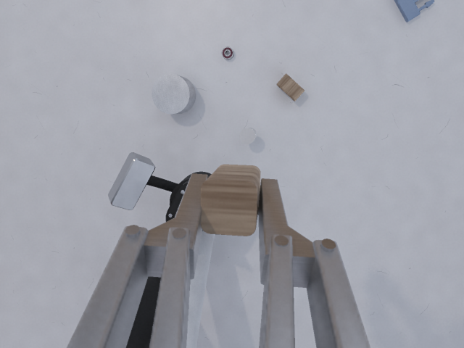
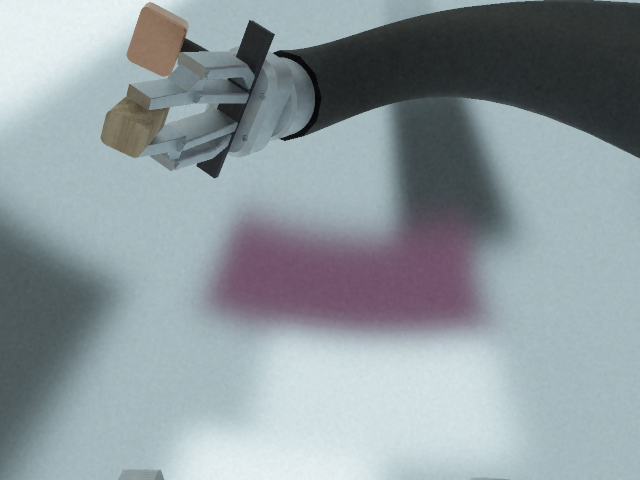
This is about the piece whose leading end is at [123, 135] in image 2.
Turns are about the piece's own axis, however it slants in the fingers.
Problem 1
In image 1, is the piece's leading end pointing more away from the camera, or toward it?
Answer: away

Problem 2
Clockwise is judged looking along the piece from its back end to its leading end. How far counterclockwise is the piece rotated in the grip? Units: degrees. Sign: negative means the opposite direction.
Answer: 3
